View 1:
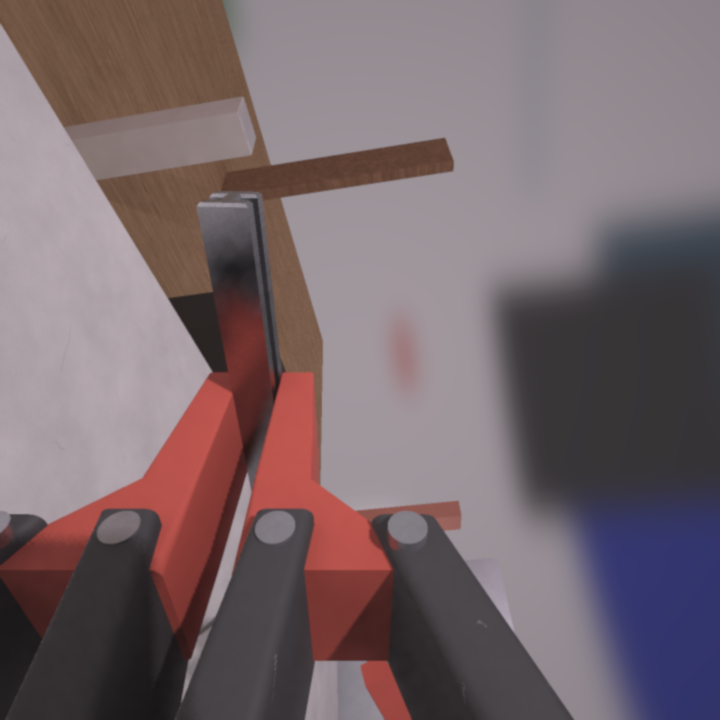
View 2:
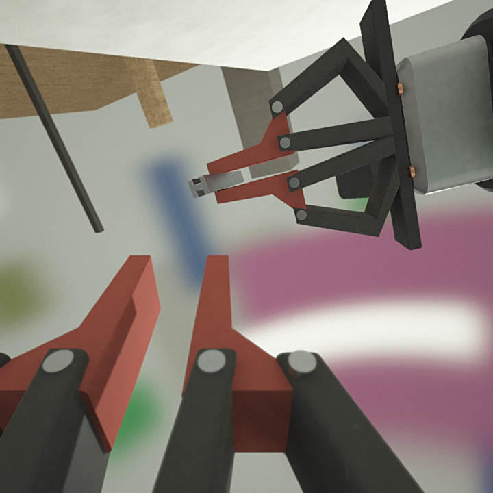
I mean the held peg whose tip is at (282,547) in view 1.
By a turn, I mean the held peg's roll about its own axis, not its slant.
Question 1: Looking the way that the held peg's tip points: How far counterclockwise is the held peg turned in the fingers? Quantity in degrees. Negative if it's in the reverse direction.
-5
